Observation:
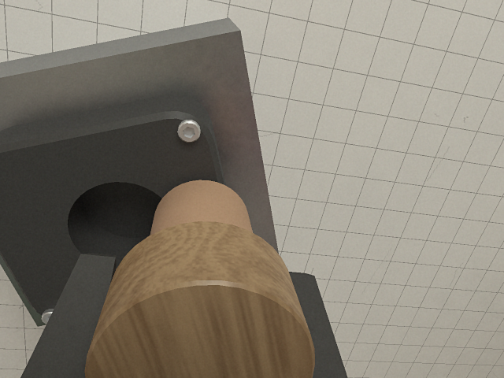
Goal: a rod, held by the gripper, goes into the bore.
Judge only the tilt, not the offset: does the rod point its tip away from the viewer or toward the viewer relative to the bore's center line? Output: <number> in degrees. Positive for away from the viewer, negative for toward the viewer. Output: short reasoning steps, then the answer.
If it were straight, the rod would be seen about 32° from end-on
It's seen about 28° from end-on
Its rear end leans 32 - 28 = 4° toward the viewer, so its tip points away from the viewer
=> 4

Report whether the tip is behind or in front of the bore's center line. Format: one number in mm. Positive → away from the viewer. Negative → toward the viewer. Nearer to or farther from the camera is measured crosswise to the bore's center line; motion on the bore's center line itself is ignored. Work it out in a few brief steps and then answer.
Tip at (201, 220), bore at (123, 228)
Gap along the axis ≈ 1.0 mm
Pushed straight in, it lands at (201, 218)
Its miss has a component of 17.7 px toward the viewer
Scale that way ≈ 3.04 px/mm
Offset = 17.7 / 3.04 = 5.8 mm
=> -5.8

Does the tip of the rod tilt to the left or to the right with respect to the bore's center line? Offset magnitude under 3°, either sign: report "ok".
ok
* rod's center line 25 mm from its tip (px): (202, 272)
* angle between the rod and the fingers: 29°
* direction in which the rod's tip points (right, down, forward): [-0.12, -0.39, 0.91]
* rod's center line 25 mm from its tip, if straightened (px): (204, 279)
